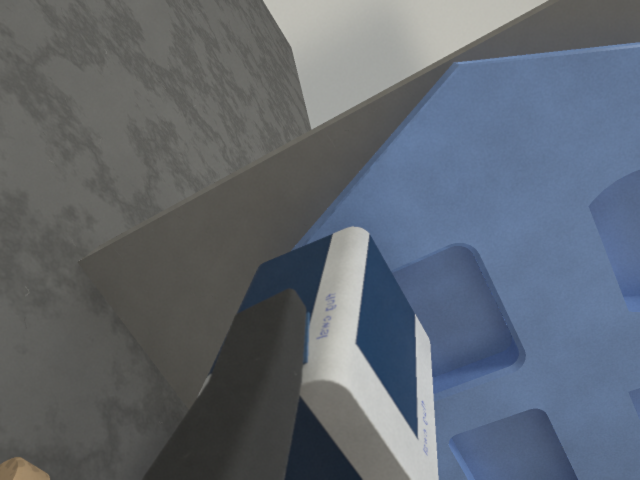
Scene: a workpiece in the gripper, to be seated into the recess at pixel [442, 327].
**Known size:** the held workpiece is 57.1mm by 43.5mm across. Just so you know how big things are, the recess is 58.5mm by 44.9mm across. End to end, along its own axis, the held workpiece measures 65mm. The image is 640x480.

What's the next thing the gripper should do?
Swing the workpiece's back end 4.9° right and 8.2° towards the camera, pivoting on its leading end. Shift the workpiece 35.2 mm right and 22.7 mm away from the camera. Then guide it straight in.

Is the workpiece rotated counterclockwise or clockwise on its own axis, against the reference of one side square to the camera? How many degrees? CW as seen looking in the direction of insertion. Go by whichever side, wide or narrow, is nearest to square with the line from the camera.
Counterclockwise, 35.7°
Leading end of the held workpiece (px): (344, 309)
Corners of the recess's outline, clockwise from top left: (357, 290), (467, 242), (525, 363), (421, 402)
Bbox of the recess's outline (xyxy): [357, 242, 525, 402]
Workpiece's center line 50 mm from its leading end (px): (324, 426)
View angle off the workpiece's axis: 38.6°
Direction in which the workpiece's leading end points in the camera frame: [0.15, -0.50, 0.85]
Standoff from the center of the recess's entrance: 19.1 mm
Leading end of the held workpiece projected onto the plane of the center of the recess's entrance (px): (346, 284)
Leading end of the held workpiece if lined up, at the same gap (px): (450, 356)
